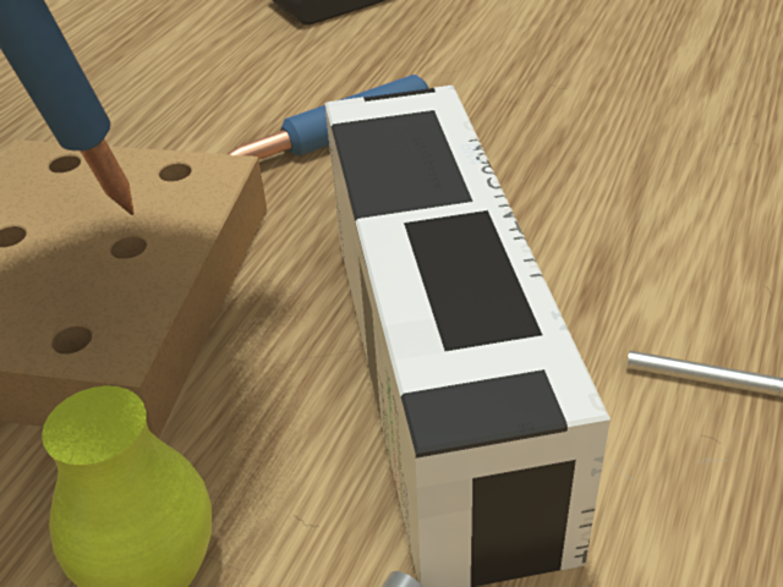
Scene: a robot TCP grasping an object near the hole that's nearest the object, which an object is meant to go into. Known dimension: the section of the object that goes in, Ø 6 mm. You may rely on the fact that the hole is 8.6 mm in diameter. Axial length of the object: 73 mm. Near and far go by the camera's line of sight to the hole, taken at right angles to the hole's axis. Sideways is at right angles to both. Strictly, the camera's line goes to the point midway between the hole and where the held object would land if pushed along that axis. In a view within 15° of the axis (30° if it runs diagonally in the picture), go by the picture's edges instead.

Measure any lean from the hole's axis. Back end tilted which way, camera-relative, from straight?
Toward the camera.

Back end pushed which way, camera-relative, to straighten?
Away from the camera.

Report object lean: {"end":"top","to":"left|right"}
{"end":"top","to":"left"}

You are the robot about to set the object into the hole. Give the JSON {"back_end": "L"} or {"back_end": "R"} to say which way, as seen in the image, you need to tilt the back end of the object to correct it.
{"back_end": "R"}

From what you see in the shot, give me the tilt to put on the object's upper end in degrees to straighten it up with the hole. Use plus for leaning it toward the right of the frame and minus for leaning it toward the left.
11°

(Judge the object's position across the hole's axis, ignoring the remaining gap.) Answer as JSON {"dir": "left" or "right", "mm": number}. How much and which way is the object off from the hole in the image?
{"dir": "right", "mm": 3.0}

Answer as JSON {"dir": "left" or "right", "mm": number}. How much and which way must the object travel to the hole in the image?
{"dir": "left", "mm": 3.0}

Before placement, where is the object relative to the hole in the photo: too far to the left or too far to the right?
It's too far to the right.
